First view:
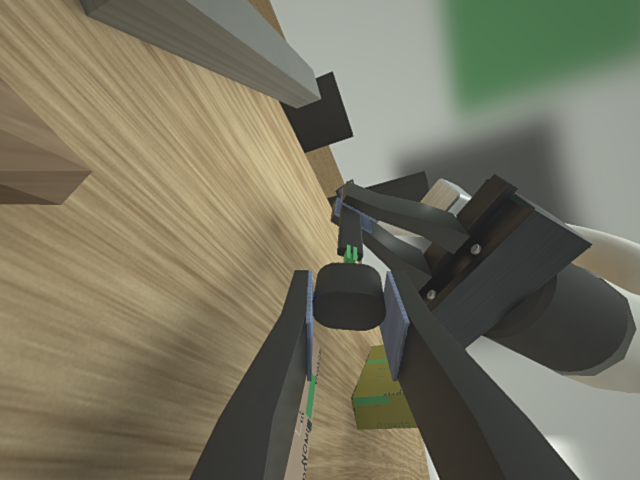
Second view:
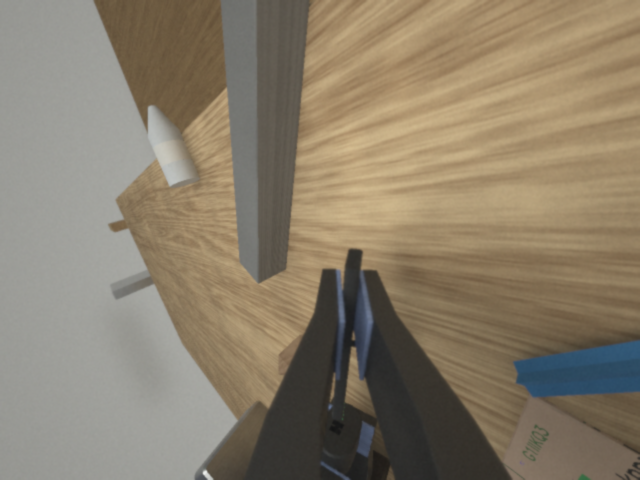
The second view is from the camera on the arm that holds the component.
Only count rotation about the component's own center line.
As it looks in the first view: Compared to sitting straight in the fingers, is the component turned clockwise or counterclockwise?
Counterclockwise
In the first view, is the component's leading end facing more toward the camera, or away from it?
Toward
